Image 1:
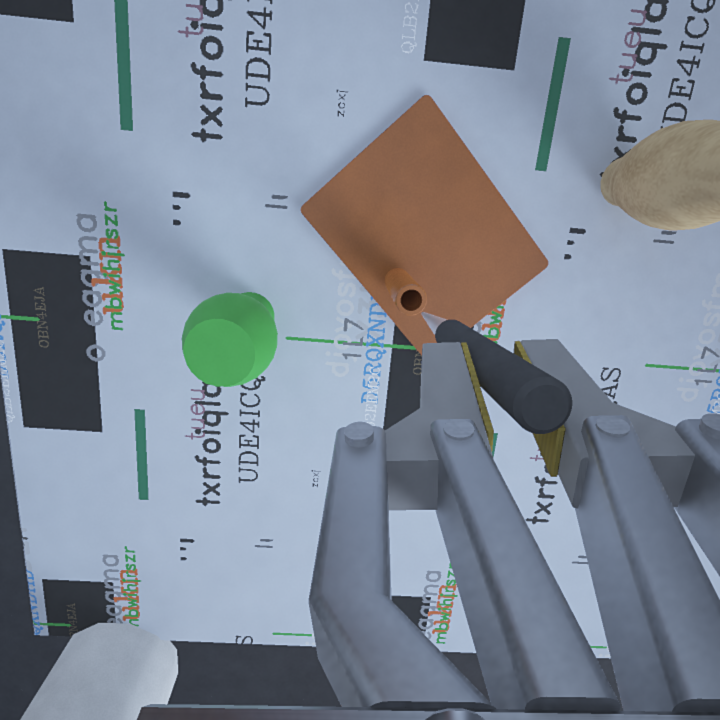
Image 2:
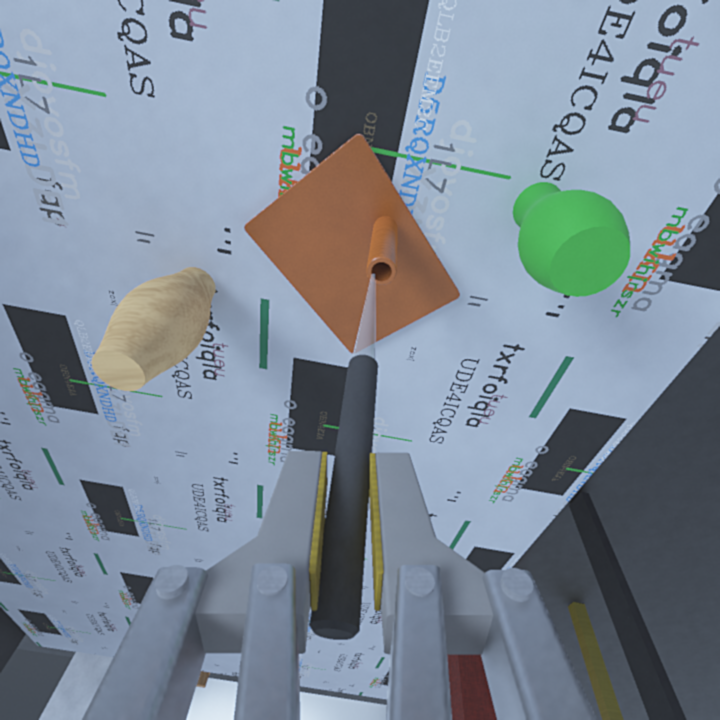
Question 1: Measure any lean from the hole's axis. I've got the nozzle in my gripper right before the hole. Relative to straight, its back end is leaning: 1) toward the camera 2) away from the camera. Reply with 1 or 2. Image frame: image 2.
2

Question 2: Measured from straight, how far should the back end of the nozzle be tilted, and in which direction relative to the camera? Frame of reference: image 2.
5°, toward the camera

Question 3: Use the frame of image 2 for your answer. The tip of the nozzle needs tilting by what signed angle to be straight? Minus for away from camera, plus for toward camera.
-5°

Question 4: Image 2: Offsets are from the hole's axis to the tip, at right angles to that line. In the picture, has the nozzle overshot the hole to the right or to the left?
It has overshot to the left.

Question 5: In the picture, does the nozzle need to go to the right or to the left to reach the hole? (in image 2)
It needs to go to the right.

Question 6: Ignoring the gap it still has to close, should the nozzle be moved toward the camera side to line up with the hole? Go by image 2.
No
